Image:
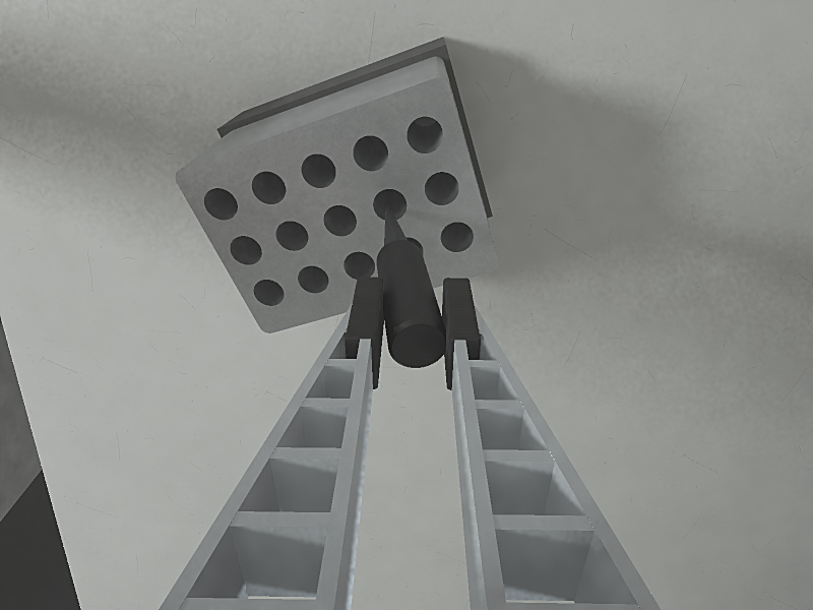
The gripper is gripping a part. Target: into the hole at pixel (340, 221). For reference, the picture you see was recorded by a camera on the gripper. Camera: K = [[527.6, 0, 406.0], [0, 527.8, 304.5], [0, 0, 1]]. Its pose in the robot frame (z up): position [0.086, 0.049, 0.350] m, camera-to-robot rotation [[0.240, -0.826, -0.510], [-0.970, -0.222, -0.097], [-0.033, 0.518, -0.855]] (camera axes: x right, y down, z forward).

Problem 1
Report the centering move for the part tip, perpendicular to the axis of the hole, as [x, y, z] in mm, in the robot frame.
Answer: [-11.5, 18.1, 0.0]

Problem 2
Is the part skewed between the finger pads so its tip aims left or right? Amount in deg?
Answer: left, 7.2°

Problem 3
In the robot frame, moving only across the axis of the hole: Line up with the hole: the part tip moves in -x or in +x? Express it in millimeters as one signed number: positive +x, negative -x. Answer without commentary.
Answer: -11.5

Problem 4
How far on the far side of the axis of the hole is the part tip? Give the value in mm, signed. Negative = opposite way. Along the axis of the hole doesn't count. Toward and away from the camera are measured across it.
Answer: -12.4

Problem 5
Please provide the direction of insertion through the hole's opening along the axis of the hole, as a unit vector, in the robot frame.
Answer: [0.00, 0.00, -1.00]

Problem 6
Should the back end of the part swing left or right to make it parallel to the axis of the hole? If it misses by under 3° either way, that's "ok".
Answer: left

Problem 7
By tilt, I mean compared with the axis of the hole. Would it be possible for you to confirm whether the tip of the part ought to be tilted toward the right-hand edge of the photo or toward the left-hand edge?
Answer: It ought to be tilted toward the right-hand edge.
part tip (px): (388, 209)
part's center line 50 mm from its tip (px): (400, 265)
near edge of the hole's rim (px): (343, 205)
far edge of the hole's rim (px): (336, 235)
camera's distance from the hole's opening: 22.4 cm
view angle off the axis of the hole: 23.9°
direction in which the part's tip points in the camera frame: [-0.11, -0.52, 0.85]
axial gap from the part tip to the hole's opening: 3.4 mm
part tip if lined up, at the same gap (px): (338, 224)
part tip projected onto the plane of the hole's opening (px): (388, 206)
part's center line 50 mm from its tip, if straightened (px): (378, 265)
